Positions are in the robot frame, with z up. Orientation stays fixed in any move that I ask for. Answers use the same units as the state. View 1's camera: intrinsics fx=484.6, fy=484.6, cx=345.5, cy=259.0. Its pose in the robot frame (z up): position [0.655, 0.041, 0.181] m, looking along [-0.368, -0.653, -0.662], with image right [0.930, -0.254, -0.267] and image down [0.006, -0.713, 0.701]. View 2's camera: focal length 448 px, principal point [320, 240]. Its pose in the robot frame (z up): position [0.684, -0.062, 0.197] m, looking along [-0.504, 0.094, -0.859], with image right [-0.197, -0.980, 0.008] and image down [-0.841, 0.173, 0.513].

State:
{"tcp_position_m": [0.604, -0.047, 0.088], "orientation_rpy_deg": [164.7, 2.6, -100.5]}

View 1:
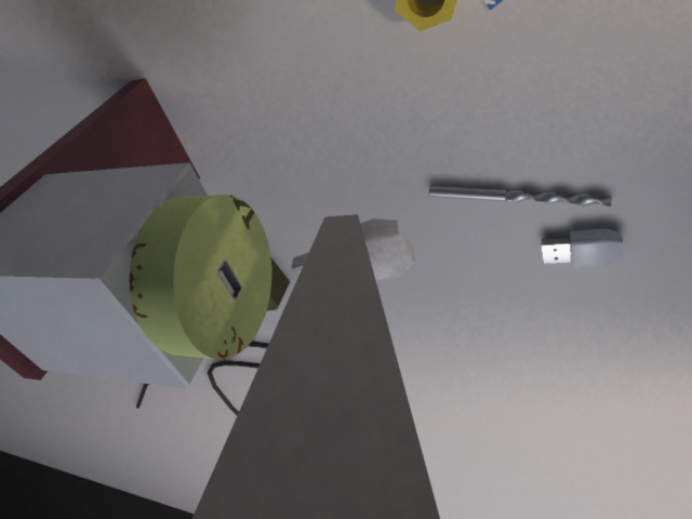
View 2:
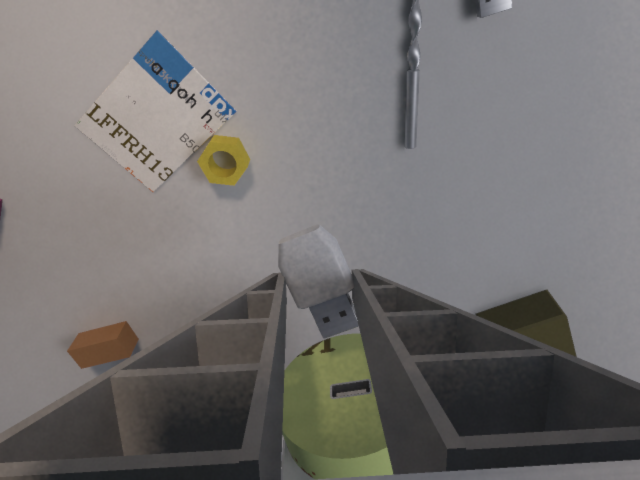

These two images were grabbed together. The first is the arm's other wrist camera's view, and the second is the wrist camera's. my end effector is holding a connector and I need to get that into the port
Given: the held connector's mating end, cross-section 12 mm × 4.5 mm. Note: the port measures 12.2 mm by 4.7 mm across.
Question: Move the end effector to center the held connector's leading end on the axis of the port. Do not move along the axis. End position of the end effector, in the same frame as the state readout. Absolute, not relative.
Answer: [0.604, -0.046, 0.091]

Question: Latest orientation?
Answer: [164.7, 2.6, -100.5]
